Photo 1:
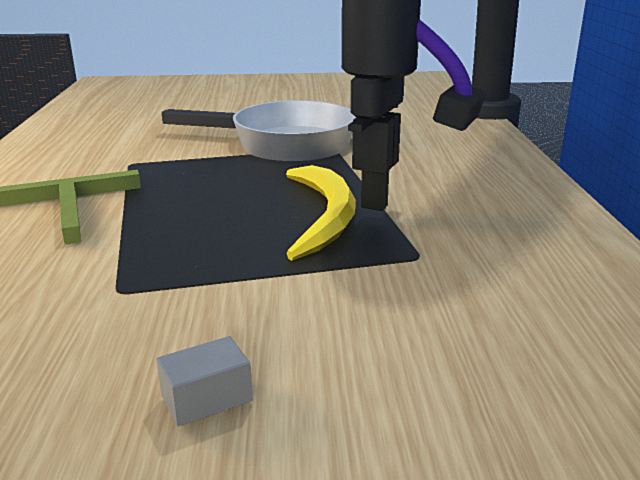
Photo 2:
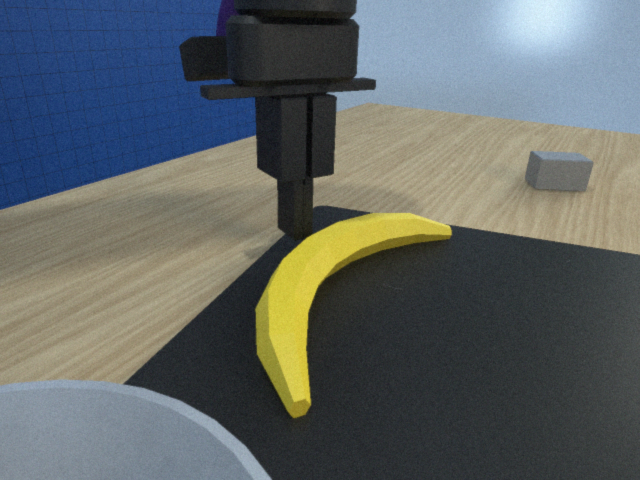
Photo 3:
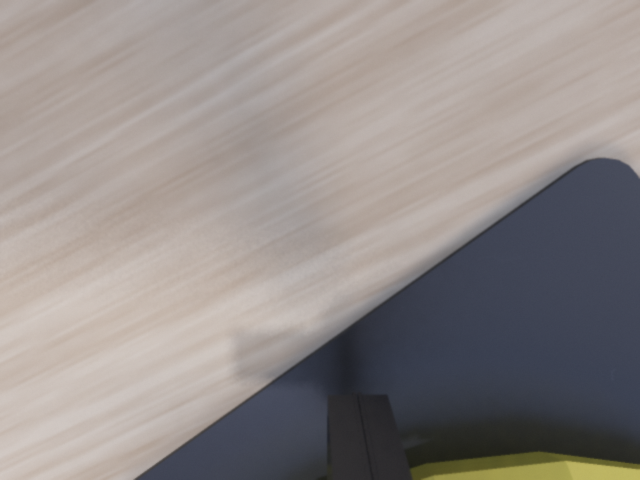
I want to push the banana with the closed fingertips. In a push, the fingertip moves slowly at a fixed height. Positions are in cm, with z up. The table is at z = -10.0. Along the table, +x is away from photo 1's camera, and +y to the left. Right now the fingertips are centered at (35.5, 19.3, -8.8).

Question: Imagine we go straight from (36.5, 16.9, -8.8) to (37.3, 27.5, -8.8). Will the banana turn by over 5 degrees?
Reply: Yes
